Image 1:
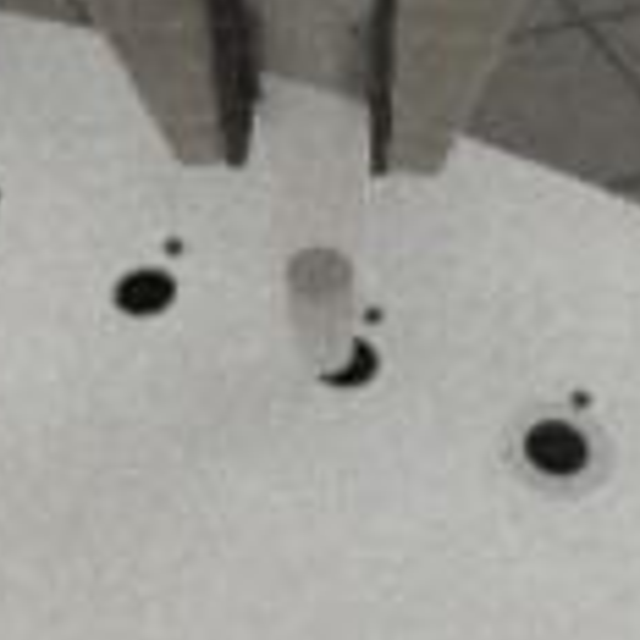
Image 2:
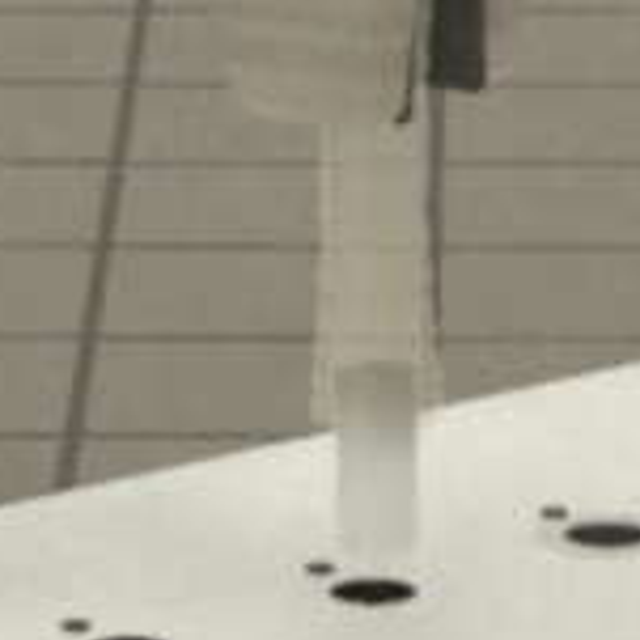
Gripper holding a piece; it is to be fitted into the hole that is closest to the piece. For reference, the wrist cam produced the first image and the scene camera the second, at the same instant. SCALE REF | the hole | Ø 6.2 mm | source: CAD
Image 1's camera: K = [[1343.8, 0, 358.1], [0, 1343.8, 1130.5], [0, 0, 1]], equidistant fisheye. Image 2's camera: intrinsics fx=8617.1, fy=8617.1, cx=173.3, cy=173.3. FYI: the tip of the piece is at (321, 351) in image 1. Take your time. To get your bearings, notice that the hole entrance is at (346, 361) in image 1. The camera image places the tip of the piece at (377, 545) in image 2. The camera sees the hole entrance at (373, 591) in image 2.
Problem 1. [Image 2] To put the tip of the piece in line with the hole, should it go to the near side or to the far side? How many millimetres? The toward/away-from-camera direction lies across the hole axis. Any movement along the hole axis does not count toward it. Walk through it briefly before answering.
Image 2: tip at (377, 545), hole at (373, 591)
Image 1: tip at (321, 351), hole at (346, 361)
Let g be the gap along the axis, d the offset away from image 2's camera, and s the offset to the right in image 2
s ≈ 0.3 mm
In image 2 it looks 3.1 mm out along the axis: 0.95 g + 0.3 d = 3.1
In image 1 it looks -2.2 mm across the axis (right is positive): 0.88 d + 0.47 s = -2.2
Solving: g = 4.1 mm, d = -2.7 mm
Answer: 2.7 mm to the far side
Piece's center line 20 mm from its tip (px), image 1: (317, 214)
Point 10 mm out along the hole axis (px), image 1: (347, 301)
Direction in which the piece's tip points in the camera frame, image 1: [-0.01, 0.00, 1.00]
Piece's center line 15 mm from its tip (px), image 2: (375, 333)
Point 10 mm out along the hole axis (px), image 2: (373, 451)
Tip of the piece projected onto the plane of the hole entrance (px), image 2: (377, 603)
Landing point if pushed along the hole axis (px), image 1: (321, 374)
